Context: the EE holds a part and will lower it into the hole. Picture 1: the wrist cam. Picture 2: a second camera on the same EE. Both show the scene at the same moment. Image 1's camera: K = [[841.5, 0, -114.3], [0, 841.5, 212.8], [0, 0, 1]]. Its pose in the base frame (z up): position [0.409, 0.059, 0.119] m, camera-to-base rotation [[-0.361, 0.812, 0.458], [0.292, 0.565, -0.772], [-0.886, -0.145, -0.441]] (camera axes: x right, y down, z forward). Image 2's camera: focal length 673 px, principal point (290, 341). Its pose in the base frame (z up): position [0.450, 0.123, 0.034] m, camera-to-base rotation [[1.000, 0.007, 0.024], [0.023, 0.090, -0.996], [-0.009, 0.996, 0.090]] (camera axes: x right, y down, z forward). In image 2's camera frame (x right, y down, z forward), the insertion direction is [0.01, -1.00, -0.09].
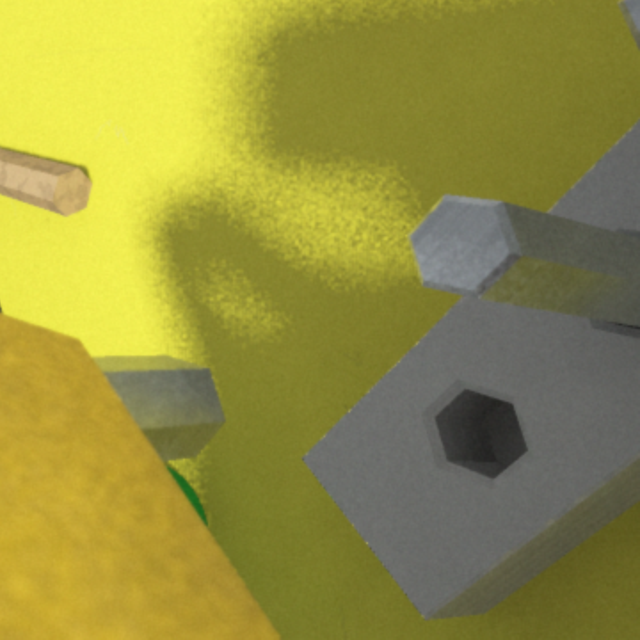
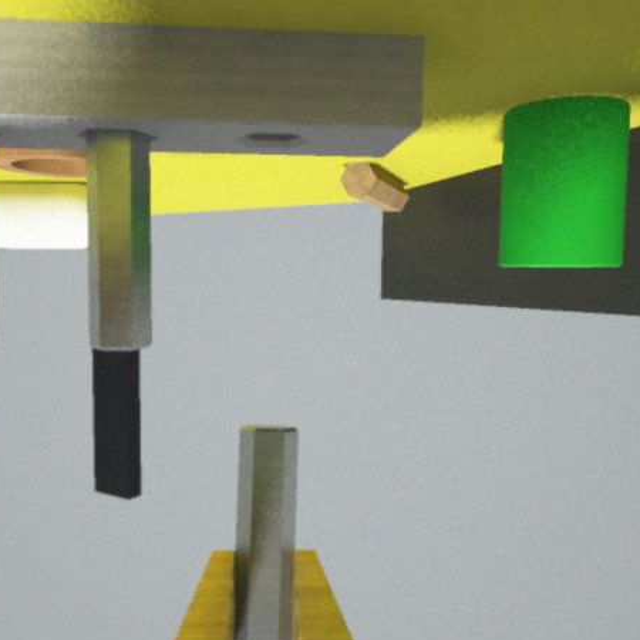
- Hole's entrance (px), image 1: (474, 432)
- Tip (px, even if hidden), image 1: (184, 404)
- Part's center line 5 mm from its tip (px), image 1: (149, 407)
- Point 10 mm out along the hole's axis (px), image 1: (421, 430)
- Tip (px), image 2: (269, 426)
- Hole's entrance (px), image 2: (272, 141)
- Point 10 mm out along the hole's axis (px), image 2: (271, 207)
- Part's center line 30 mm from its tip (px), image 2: (263, 616)
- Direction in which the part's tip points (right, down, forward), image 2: [0.03, -1.00, 0.06]
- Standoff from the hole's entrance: 44.7 mm
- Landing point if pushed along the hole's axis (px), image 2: (271, 143)
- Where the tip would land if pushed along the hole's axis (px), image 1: (464, 422)
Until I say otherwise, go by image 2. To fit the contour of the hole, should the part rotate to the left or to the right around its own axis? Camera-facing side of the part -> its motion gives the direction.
Right
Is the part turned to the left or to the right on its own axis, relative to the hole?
Left
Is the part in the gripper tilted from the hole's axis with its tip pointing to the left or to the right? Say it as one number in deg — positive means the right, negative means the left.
2
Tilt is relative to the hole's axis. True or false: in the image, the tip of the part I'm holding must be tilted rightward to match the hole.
False
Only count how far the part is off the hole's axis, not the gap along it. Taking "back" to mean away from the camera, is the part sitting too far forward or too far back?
too far back
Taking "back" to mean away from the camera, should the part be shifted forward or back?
forward
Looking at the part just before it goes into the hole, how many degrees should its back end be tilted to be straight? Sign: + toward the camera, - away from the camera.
-8°
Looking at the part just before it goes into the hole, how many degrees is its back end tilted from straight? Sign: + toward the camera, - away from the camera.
+8°
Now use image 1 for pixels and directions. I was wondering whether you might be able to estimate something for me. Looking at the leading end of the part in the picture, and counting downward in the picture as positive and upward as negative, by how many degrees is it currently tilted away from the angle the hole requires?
-5°
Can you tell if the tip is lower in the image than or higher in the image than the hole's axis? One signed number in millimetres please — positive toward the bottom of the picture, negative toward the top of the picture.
-1.2
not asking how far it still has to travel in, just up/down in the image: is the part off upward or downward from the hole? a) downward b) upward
b
